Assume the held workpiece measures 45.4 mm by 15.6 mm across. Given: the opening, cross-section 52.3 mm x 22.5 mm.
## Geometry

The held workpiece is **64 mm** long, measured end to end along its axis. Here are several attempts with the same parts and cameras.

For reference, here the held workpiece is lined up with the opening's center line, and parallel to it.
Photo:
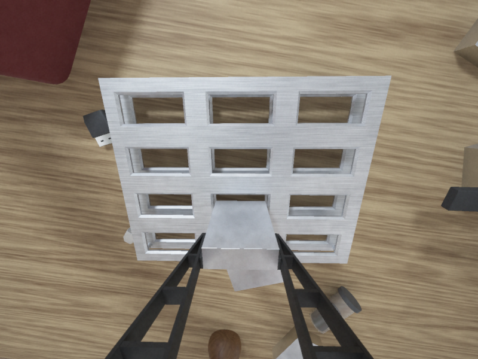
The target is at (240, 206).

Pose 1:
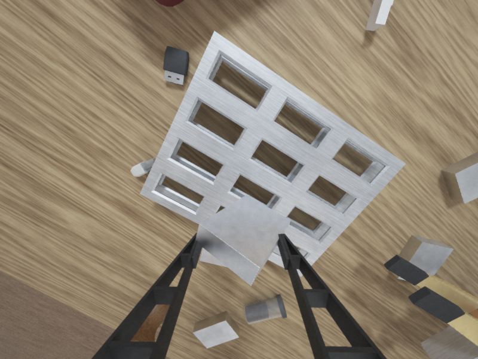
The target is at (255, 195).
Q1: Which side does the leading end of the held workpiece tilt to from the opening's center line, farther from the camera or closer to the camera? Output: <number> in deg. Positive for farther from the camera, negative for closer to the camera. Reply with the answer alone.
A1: 11

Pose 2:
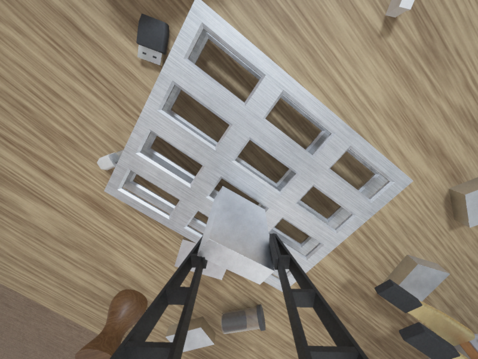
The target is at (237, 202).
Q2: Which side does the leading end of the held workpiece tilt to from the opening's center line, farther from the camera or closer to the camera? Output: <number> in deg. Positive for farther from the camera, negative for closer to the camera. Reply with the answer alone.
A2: -4

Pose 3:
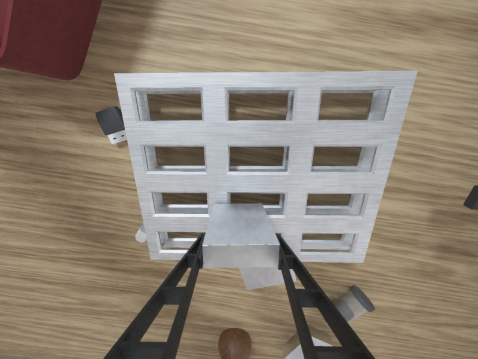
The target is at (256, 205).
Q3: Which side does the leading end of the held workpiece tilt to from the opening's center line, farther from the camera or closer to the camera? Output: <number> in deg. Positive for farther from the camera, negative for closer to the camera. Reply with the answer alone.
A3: 5

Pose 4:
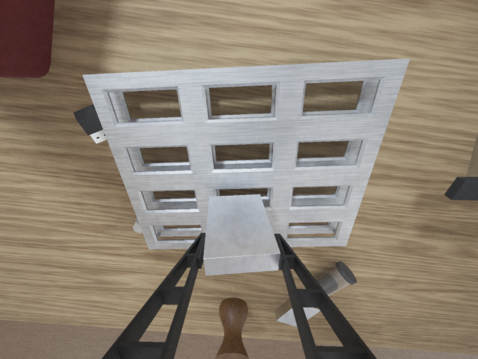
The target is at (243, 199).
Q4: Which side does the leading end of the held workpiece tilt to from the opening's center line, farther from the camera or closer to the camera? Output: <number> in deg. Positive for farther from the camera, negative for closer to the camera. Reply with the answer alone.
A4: 0

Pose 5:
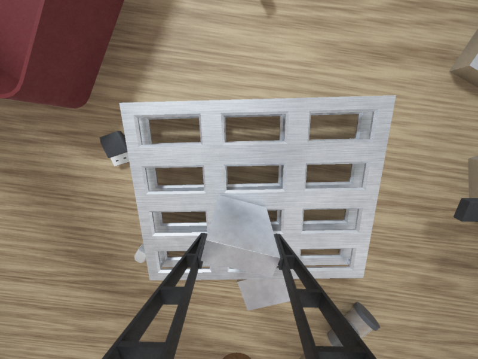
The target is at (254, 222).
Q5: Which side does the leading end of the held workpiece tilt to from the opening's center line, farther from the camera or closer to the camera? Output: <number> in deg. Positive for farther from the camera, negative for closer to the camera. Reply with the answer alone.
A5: -4

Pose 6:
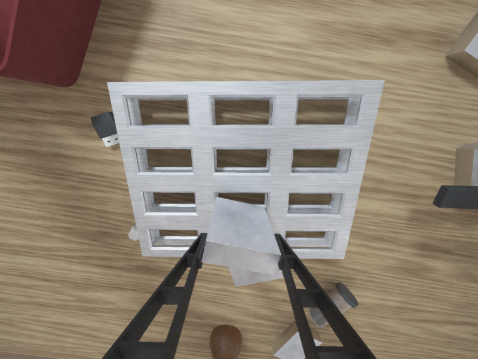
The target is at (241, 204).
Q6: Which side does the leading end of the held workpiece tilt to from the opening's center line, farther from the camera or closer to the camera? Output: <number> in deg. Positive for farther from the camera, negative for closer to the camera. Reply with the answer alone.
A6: 1

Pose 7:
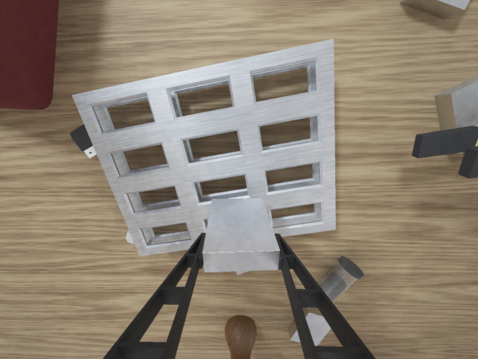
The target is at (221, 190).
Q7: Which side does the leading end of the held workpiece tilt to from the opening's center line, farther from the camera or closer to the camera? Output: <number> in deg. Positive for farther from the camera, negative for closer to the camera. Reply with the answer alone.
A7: -3
